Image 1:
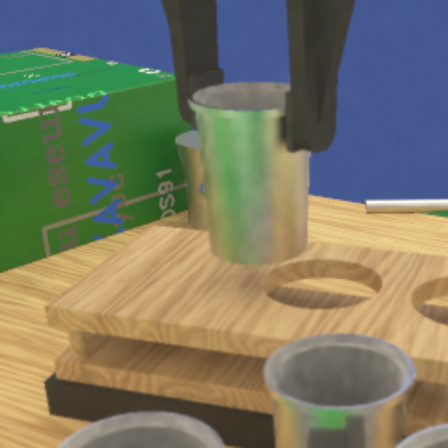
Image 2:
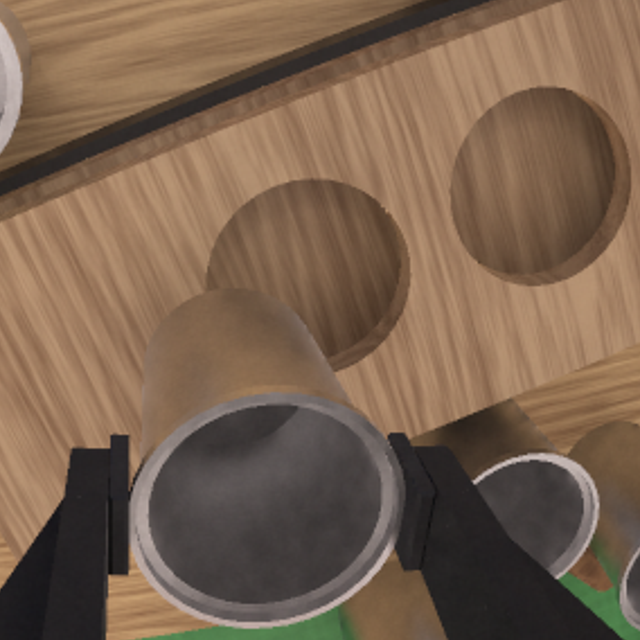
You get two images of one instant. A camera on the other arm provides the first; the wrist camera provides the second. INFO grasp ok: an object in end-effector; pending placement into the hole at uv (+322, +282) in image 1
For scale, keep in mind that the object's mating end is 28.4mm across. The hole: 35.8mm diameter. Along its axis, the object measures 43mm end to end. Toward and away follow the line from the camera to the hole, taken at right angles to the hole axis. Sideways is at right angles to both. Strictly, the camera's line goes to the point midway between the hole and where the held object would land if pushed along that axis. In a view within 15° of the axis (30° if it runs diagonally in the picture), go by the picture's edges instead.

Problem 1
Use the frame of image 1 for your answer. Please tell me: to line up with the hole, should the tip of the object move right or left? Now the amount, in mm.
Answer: right, 18 mm

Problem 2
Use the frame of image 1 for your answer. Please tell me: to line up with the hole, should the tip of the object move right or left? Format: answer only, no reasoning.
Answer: right

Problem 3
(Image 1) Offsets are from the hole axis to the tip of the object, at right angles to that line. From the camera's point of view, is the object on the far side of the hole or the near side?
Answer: The far side

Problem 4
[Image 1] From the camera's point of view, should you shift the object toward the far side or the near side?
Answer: The near side

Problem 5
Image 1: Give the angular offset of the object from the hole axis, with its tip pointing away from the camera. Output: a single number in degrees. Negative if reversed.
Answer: 0

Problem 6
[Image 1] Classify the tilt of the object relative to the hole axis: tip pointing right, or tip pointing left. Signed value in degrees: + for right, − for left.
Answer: 0
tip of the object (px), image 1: [258, 245]
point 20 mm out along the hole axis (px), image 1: [321, 218]
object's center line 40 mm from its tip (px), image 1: [253, 107]
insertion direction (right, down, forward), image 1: [0.02, 0.89, 0.46]
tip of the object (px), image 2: [230, 371]
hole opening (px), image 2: [310, 281]
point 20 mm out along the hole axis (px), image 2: [334, 324]
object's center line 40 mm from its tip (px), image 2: [265, 504]
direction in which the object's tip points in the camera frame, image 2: [0.02, -0.38, 0.92]
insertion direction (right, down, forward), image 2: [0.03, -0.38, 0.92]
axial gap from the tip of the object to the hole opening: 12 mm
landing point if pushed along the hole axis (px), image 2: [223, 343]
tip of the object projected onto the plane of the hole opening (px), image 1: [260, 282]
